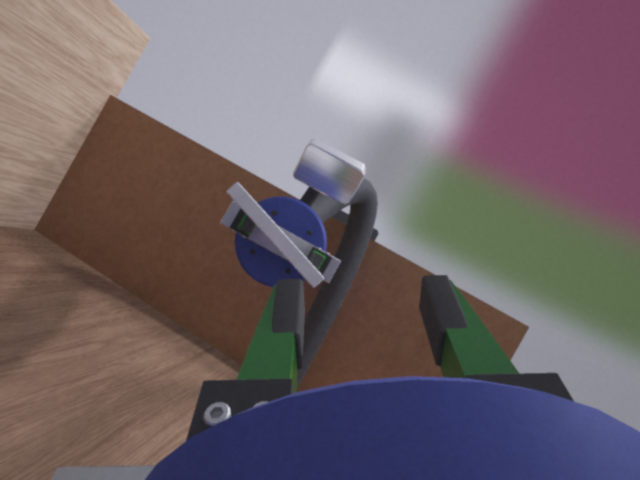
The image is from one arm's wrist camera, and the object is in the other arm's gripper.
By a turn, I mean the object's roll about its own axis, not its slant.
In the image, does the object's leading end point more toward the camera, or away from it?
Toward
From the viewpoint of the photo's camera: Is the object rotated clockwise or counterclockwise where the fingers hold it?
Clockwise
